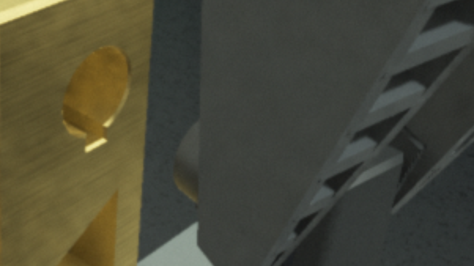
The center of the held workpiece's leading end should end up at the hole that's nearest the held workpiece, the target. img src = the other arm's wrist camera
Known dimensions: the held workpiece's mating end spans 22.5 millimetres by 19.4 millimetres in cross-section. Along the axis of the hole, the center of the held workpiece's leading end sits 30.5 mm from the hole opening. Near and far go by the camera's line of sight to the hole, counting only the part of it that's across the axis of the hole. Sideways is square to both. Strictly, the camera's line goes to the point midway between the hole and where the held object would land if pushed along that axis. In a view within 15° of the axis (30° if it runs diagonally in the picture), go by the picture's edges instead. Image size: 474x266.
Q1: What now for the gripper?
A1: Tilt the held workpiece's back end 8° up in the image and 7° away from the camera, pivoting on its leading end. Then guide it straight in.

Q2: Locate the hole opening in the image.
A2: [98, 92]

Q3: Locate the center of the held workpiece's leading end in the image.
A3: [212, 150]

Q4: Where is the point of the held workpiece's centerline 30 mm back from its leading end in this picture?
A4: [328, 236]

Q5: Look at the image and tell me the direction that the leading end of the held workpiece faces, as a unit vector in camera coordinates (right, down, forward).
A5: [-0.63, -0.39, 0.67]

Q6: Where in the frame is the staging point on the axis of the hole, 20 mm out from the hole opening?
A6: [170, 129]

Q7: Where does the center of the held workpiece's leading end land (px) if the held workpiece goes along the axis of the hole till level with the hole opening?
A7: [98, 91]
